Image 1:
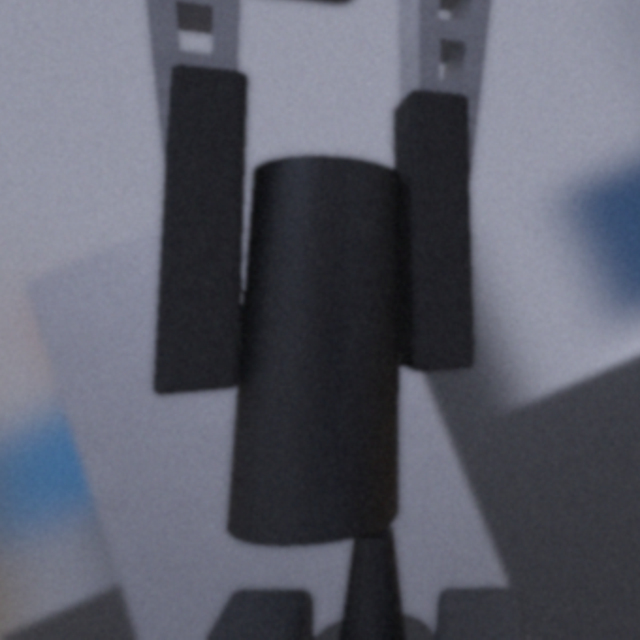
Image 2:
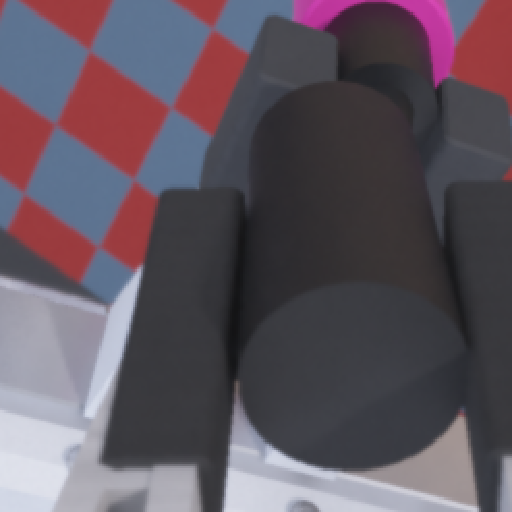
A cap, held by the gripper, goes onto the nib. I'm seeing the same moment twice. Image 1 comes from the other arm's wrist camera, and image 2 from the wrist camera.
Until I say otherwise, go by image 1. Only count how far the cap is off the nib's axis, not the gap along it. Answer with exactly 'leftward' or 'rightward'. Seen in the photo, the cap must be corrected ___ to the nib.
rightward

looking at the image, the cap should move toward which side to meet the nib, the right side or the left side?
the right side

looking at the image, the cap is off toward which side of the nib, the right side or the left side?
the left side

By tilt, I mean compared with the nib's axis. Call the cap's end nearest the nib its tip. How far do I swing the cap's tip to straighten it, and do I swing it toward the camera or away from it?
4°, away from the camera

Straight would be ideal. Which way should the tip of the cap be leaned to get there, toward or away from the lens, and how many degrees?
Away from the lens, 4°
